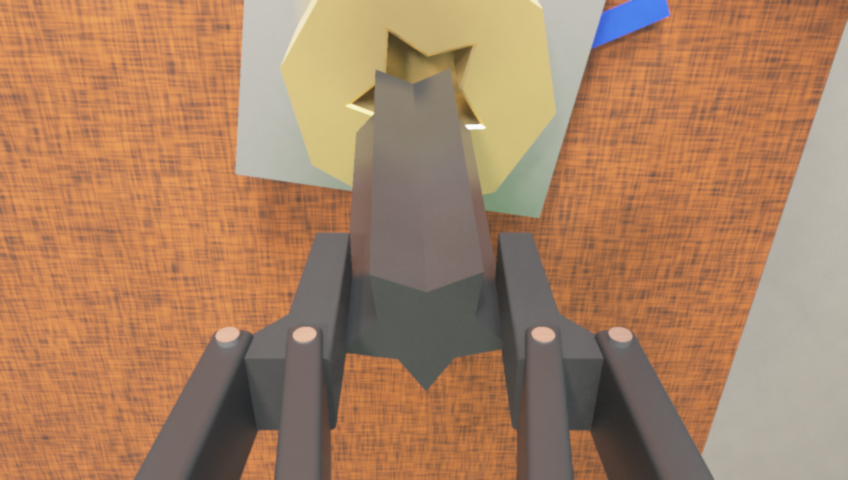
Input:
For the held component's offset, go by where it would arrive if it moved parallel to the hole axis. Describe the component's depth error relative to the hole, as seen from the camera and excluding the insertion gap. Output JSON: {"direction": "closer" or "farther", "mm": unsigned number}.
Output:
{"direction": "farther", "mm": 3}

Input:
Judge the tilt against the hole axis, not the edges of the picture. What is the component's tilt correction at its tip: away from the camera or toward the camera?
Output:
The tip needs 5° away from the camera.

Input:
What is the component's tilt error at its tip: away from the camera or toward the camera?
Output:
The tip is off by 5° toward the camera.

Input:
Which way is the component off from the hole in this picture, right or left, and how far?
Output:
Left, 3 mm

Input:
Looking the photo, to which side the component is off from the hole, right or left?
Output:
Left

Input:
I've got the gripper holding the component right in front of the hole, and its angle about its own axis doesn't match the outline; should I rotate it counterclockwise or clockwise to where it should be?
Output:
Rotate it 10° clockwise.

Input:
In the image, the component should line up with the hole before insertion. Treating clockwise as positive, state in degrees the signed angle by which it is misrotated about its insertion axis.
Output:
-10°
